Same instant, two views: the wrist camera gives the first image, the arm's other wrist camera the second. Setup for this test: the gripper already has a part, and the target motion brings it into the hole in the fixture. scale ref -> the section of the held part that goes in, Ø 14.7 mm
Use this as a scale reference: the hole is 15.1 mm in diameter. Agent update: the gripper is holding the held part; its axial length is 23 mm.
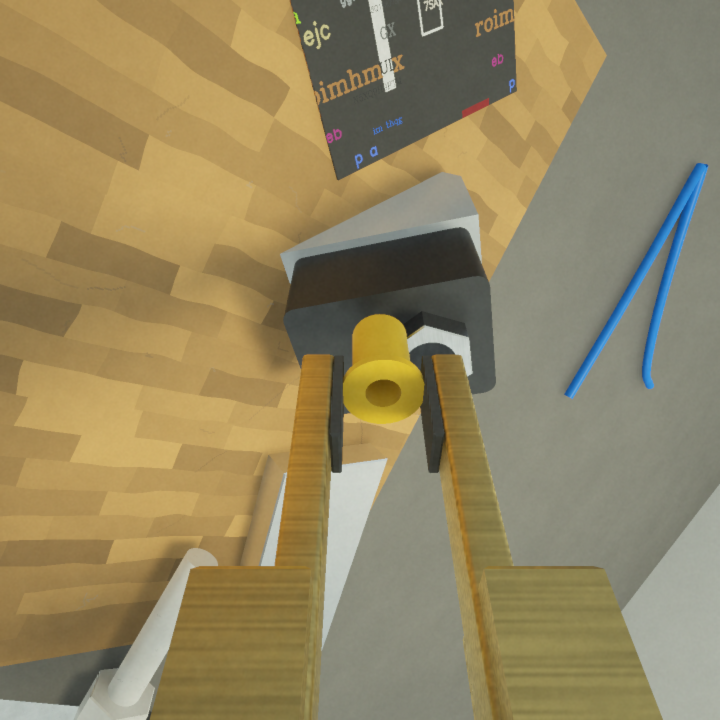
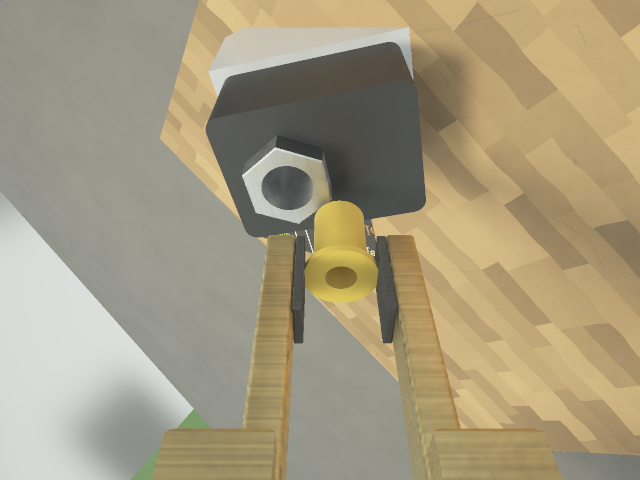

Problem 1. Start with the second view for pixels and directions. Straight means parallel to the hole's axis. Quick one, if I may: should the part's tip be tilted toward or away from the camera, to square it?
Away
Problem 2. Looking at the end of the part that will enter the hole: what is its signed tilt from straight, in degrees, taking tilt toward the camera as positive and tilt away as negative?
2°
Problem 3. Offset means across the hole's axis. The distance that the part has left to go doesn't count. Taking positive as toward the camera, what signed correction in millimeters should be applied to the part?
+10 mm
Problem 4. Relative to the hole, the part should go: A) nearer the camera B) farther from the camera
A
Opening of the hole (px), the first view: [430, 363]
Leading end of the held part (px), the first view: [379, 337]
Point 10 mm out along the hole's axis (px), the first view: [434, 386]
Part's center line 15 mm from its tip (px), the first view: [381, 371]
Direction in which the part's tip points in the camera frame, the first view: [-0.01, -0.60, 0.80]
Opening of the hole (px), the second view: [287, 188]
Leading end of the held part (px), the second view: [339, 220]
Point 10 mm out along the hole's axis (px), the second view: [285, 209]
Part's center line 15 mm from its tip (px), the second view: [340, 255]
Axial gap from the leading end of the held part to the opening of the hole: 1 mm
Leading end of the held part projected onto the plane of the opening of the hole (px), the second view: [339, 217]
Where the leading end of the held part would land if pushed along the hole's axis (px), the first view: [379, 334]
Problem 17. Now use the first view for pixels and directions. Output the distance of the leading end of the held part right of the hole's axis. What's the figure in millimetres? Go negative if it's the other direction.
-13
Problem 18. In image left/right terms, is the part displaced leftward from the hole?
Yes
